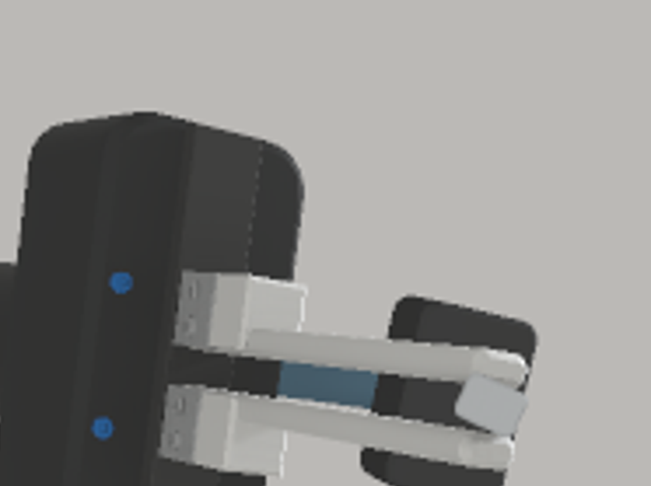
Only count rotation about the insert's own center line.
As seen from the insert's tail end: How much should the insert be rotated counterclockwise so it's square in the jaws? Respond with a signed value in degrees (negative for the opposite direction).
-16
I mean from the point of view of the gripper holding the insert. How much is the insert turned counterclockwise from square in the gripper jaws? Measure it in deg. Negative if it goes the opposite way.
16
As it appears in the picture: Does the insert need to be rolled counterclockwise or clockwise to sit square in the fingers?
counterclockwise
